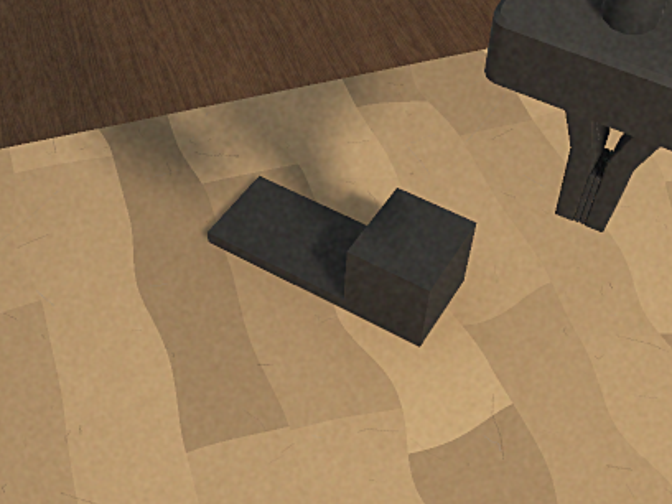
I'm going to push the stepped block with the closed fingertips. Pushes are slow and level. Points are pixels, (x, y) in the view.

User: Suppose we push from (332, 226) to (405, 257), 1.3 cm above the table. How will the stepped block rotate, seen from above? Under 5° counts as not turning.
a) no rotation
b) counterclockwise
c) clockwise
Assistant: c
